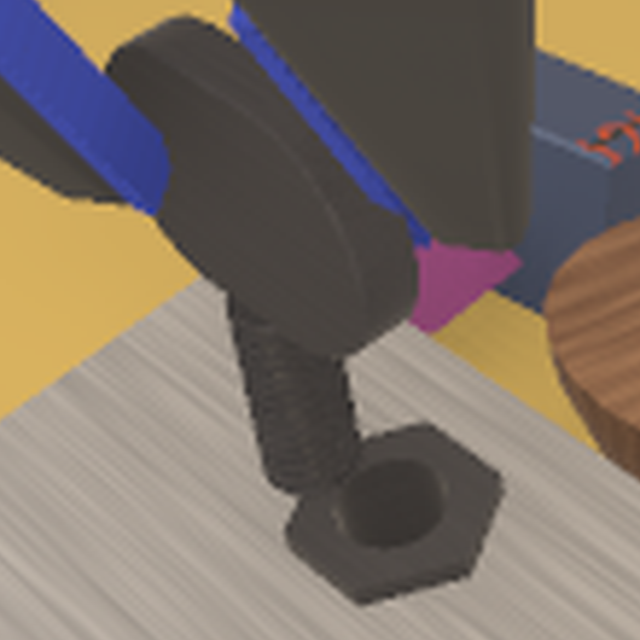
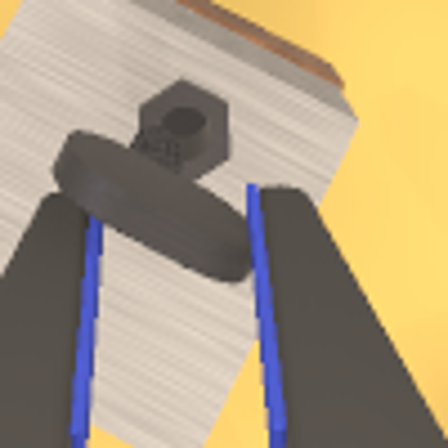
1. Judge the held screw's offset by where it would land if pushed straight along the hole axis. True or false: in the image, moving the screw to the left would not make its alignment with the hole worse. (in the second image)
False
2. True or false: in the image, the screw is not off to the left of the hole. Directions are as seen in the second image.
False
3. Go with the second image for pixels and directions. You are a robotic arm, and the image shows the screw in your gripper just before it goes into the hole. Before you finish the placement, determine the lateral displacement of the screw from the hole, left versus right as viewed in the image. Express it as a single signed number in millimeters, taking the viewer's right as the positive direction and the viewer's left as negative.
-5.1 mm
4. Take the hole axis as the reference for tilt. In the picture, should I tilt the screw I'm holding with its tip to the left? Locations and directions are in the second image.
No
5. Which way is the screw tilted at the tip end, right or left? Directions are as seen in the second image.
Left
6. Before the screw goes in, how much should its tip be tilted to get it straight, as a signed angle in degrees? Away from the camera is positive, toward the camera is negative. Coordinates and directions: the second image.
-4.4°
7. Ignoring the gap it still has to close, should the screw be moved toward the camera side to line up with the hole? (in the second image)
Yes
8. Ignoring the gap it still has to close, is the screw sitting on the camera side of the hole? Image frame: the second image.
No
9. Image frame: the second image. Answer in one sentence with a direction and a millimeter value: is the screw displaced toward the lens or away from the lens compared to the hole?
It is displaced 1.1 mm away from the lens.
